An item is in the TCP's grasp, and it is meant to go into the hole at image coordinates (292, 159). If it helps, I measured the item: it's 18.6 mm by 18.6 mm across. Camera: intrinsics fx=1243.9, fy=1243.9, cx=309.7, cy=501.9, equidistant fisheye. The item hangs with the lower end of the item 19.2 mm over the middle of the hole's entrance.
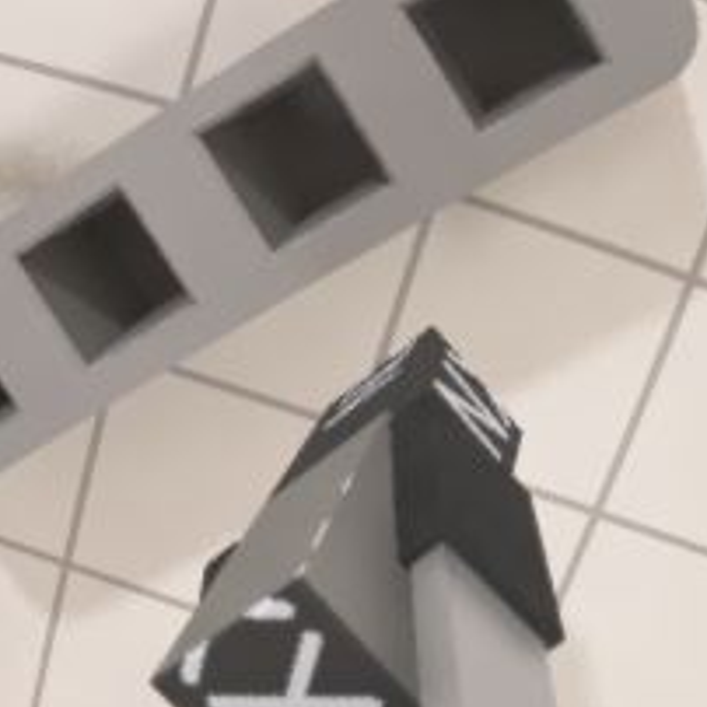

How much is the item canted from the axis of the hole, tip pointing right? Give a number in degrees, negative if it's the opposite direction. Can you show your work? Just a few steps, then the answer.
Tip at (425, 417)
50 mm back along its center line: (343, 600)
If it were straight, that would be at (390, 583)
The difference has a component of 46.0 px left
At about 10.32 px/mm, that's 46.0 / 10.32 = 4.5 mm
Its tail end leans asin(4.5 / 50) = 5° that way, so its tip points right
=> 5
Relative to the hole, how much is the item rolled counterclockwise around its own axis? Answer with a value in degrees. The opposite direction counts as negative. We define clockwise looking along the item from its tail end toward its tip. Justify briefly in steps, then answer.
Across its tip, its midline runs from (383, 367) to (466, 465)
Matched to the hole, that would run from (392, 362) to (457, 470)
So it's rolled about 10° counterclockwise
=> 10
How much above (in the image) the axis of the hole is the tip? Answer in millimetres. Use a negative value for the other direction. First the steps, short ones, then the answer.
Tip at (425, 417), hole at (292, 159)
Gap along the axis ≈ 19.2 mm
Pushed straight in, it lands at (434, 375)
Its miss has a component of 211.6 px toward the bottom of the picture
Scale that way ≈ 6.74 px/mm
Offset = 211.6 / 6.74 = 31.4 mm
=> -31.4
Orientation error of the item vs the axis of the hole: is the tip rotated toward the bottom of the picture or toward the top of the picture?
up
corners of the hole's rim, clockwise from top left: (196, 136), (314, 62), (390, 183), (271, 254)
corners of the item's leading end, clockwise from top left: (335, 405), (432, 329), (517, 429), (418, 500)
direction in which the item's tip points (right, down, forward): [0.24, -0.42, 0.88]
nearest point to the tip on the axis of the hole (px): (267, 177)
